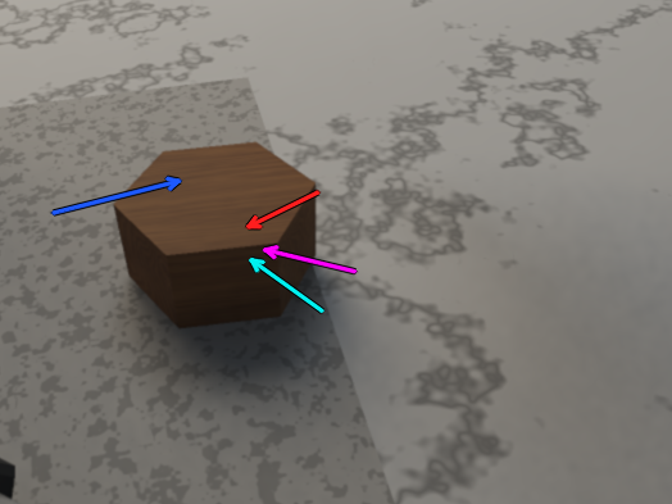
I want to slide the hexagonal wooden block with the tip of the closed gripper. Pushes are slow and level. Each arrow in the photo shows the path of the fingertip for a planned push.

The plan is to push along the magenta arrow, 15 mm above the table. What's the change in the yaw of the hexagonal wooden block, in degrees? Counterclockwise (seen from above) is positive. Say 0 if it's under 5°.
0
